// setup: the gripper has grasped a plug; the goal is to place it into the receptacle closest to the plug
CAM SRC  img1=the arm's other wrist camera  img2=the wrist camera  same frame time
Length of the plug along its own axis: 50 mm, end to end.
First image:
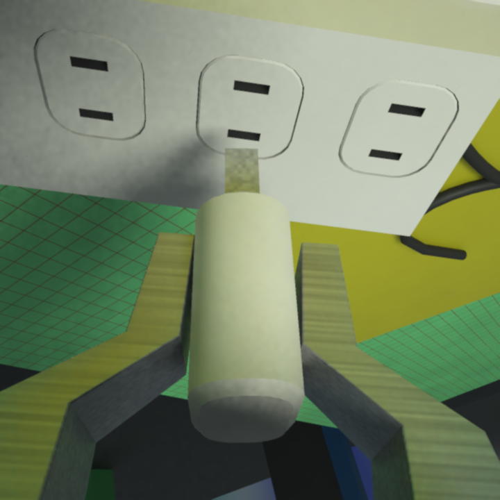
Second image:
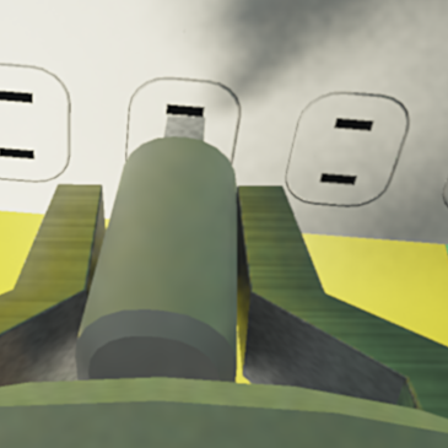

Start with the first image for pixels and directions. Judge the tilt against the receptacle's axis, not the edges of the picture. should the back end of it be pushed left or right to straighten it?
left

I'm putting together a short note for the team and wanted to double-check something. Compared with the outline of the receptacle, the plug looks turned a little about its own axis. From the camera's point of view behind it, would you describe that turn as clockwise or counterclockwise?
Counterclockwise

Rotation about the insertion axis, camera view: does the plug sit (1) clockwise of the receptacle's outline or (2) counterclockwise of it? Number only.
2

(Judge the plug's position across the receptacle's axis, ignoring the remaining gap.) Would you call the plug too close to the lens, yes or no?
No
